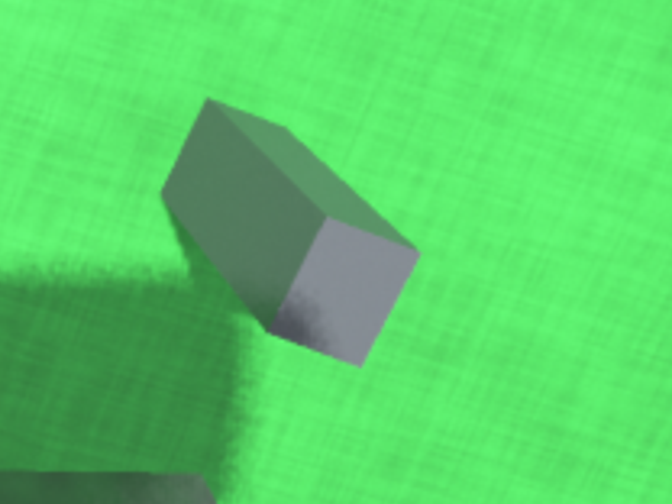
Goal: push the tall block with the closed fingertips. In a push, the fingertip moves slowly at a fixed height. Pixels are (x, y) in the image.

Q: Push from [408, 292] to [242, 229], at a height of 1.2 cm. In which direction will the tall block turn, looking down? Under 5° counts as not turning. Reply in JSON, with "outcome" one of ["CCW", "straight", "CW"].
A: {"outcome": "CW"}

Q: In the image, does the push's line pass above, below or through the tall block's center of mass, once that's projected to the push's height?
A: Below it

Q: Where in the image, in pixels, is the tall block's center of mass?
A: [277, 220]
